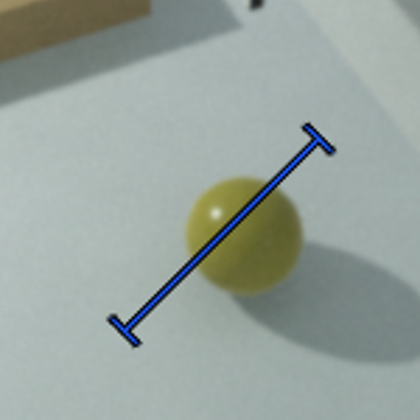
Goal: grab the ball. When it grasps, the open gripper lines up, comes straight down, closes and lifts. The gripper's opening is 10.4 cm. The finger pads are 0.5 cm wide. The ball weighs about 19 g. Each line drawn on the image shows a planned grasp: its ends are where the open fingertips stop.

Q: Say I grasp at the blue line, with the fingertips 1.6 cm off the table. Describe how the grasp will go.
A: It's held firmly, and lifts cleanly.
